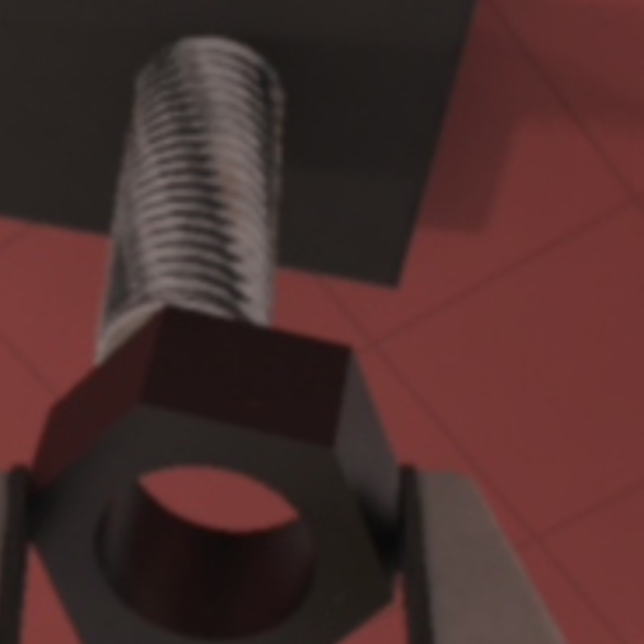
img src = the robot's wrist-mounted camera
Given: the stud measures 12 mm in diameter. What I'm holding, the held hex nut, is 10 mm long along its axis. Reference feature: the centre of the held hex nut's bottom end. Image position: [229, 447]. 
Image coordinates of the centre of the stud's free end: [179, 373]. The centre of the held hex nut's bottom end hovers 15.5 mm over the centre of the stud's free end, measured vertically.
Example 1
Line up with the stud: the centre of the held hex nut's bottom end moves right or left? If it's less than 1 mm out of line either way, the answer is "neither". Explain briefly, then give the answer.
Leading end at [229, 447], stud at [179, 373]
Gap along the axis ≈ 15.5 mm
Pushed straight on, it lands at [240, 301]
Its miss has a component of 53.6 px right
Scale that way ≈ 15.11 px/mm
Offset = 53.6 / 15.11 = 3.5 mm
=> Left
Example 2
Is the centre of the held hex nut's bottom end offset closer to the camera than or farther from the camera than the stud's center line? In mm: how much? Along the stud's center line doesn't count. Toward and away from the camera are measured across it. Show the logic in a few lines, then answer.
Leading end at [229, 447], stud at [179, 373]
Gap along the axis ≈ 15.5 mm
Pushed straight on, it lands at [240, 301]
Its miss has a component of 76.9 px closer to the camera
Scale that way ≈ 12.3 px/mm
Offset = 76.9 / 12.3 = 6.3 mm
=> 6.3 mm closer
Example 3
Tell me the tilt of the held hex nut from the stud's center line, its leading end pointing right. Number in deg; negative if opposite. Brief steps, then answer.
Leading end at [229, 447]
10 mm back along its center line: [205, 553]
If it were straight, that would be at [221, 555]
The difference has a component of 16.0 px left
At about 17.53 px/mm, that's 16.0 / 17.53 = 0.9 mm
Its back end leans asin(0.9 / 10) = 5° that way, so its leading end points right
=> 5
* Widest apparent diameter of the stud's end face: 172 px
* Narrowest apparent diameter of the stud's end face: 138 px
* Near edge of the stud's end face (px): [185, 302]
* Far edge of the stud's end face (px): [174, 440]
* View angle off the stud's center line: 36°
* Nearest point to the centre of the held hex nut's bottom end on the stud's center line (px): [164, 521]
